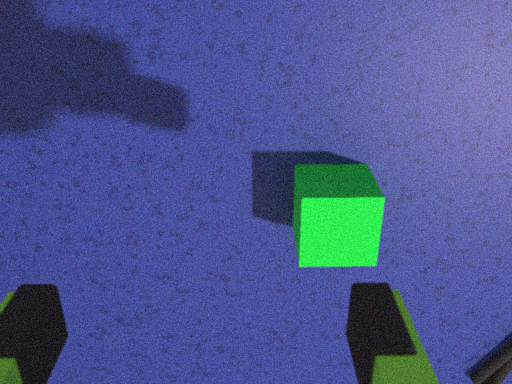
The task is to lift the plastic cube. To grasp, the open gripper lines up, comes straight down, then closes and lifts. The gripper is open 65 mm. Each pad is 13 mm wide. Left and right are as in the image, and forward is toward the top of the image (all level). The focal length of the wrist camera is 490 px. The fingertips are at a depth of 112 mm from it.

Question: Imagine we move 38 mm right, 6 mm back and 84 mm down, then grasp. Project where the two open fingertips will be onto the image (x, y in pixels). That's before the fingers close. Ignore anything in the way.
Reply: (236, 178) and (404, 177)

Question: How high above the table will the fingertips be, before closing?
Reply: 8 mm

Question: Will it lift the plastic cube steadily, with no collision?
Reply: Yes
